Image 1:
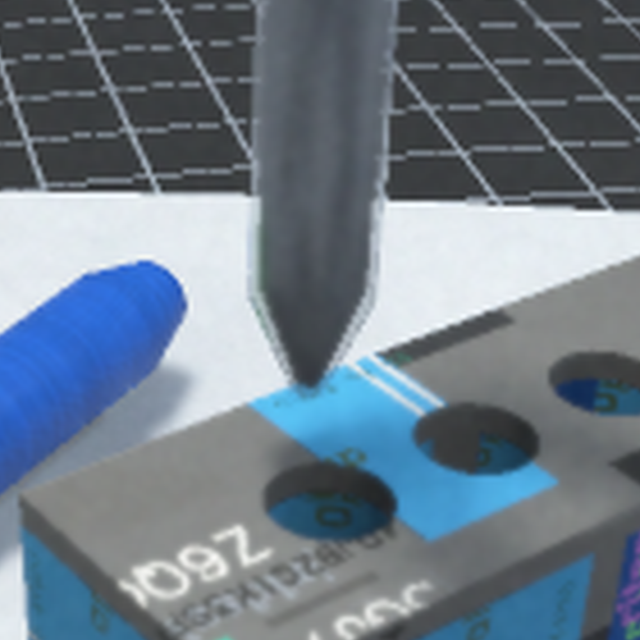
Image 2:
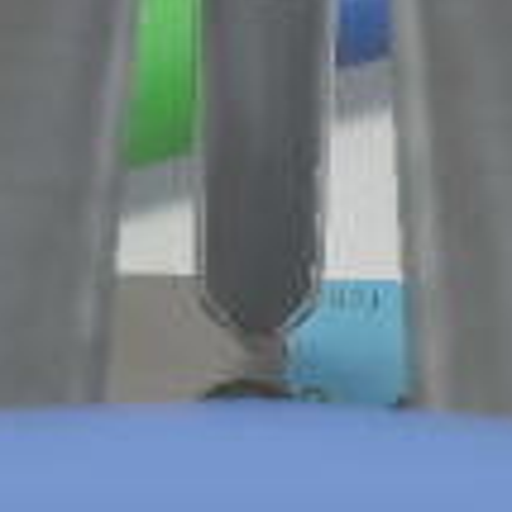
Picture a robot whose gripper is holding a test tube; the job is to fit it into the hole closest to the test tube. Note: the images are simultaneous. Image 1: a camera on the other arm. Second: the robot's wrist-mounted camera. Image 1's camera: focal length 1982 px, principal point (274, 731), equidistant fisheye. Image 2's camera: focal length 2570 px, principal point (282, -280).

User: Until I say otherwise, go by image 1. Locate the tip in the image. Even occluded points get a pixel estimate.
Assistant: (307, 390)
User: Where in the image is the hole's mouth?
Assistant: (329, 501)
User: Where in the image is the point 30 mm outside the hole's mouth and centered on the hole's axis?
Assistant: (352, 119)
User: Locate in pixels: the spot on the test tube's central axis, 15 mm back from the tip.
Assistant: (316, 202)
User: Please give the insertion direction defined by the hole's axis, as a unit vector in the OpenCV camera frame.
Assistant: [-0.03, 0.73, 0.68]
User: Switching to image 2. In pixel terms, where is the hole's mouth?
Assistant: (244, 439)
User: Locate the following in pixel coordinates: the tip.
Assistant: (257, 340)
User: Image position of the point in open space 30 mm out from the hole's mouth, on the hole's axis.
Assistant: (247, 208)
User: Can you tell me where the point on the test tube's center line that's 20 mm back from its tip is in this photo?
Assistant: (260, 182)
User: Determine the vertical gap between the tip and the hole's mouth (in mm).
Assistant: 7.0
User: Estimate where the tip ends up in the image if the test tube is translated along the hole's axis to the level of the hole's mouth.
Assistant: (256, 389)
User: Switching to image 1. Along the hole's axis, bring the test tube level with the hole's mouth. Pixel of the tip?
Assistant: (303, 470)
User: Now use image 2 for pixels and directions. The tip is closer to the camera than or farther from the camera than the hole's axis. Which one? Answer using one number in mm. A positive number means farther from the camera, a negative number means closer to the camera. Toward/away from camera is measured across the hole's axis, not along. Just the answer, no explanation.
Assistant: 4.0
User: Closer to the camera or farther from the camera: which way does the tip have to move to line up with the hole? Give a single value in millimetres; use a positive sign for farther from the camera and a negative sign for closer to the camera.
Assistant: -4.0
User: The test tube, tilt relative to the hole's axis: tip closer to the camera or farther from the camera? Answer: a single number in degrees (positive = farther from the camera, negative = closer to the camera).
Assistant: 0
